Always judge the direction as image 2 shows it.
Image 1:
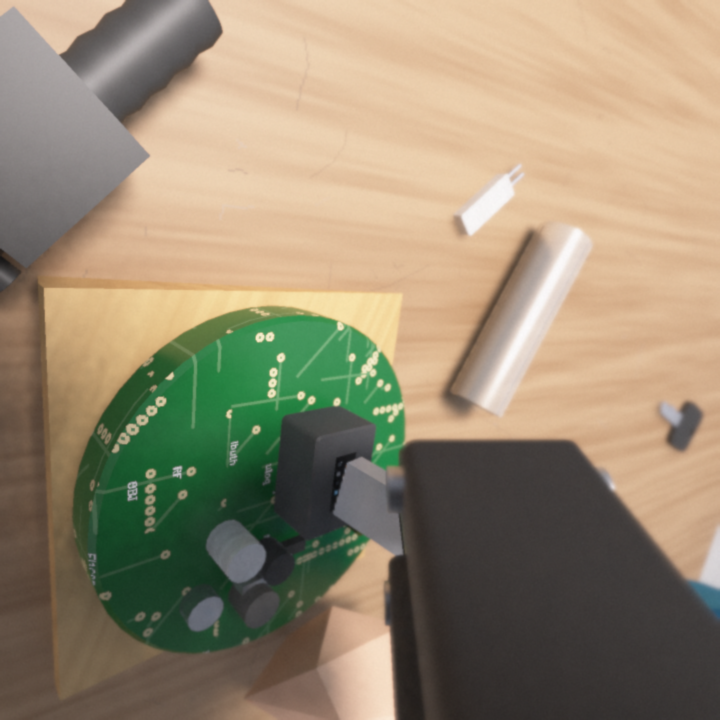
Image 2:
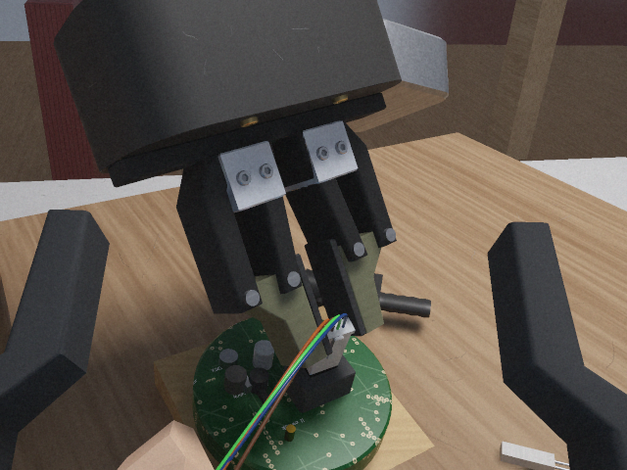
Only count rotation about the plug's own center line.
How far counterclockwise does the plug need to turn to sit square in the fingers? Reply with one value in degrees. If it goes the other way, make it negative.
13

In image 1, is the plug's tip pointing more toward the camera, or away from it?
away
